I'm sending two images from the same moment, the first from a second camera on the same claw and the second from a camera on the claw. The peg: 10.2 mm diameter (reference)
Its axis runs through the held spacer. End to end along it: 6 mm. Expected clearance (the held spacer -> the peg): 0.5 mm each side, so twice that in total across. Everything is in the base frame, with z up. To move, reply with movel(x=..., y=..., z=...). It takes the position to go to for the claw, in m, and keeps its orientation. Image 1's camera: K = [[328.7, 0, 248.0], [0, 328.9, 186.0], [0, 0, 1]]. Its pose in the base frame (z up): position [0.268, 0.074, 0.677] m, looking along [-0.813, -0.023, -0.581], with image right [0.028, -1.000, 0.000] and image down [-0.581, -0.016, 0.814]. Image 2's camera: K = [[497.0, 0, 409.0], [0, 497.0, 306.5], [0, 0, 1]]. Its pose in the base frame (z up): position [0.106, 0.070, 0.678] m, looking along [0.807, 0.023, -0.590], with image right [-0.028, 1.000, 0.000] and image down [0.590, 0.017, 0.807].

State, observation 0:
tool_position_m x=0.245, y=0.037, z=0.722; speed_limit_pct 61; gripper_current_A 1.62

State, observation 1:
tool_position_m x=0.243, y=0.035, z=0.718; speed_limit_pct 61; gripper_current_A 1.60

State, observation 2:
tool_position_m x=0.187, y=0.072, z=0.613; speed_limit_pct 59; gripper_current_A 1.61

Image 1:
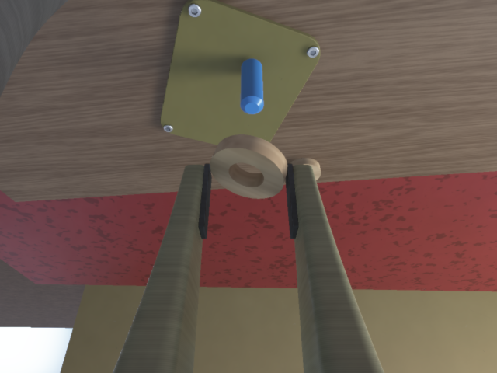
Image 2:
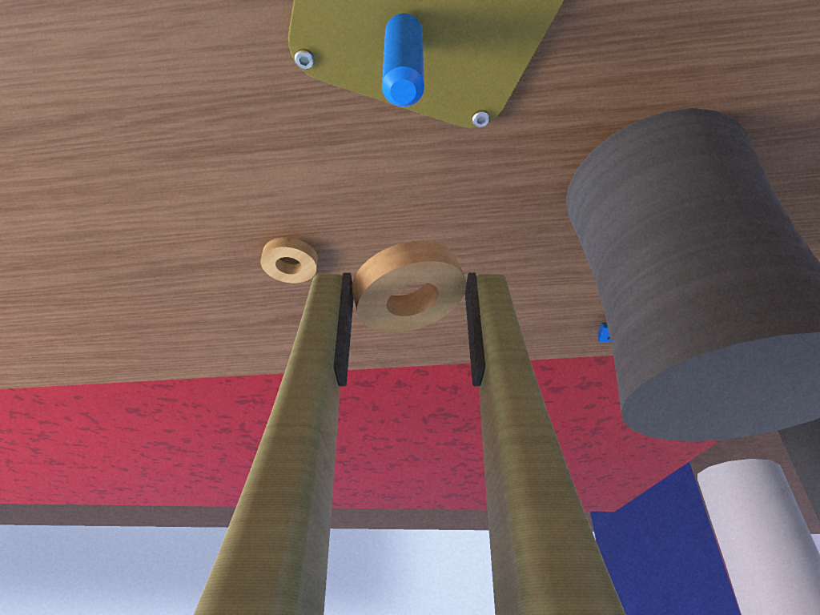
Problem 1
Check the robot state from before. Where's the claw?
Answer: x=0.187, y=0.072, z=0.613
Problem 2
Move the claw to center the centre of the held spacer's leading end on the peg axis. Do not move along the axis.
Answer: movel(x=0.170, y=0.071, z=0.613)
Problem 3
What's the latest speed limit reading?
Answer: 59%
